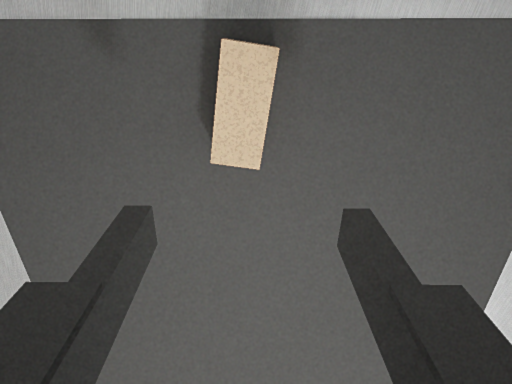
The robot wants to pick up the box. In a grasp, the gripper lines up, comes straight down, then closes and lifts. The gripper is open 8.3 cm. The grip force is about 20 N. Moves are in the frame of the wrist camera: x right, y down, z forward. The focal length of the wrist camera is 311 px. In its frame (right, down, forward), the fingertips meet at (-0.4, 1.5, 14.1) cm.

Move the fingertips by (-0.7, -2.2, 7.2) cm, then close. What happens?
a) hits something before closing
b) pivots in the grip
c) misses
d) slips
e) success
c
